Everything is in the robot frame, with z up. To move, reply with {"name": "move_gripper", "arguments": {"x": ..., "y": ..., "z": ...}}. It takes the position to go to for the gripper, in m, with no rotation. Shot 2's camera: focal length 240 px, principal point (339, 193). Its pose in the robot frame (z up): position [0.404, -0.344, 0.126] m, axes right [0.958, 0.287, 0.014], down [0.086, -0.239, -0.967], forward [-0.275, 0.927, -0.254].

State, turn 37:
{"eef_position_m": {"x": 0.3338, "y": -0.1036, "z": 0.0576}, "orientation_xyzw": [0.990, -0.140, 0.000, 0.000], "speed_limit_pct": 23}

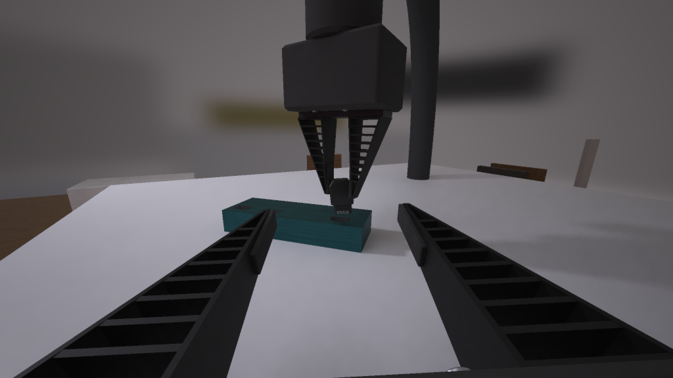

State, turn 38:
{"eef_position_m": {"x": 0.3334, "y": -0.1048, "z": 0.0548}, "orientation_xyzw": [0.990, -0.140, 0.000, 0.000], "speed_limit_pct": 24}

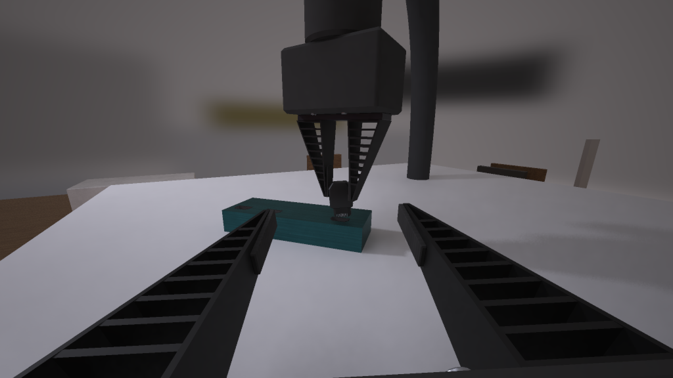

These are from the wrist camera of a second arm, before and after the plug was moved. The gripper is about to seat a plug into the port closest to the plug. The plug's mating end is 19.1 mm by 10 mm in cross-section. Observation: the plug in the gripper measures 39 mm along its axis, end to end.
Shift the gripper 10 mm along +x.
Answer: {"name": "move_gripper", "arguments": {"x": 0.3434, "y": -0.1048, "z": 0.0548}}
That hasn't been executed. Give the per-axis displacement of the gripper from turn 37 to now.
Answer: {"x": -0.0004, "y": -0.0012, "z": -0.0028}
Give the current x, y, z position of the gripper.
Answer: {"x": 0.3334, "y": -0.1048, "z": 0.0548}
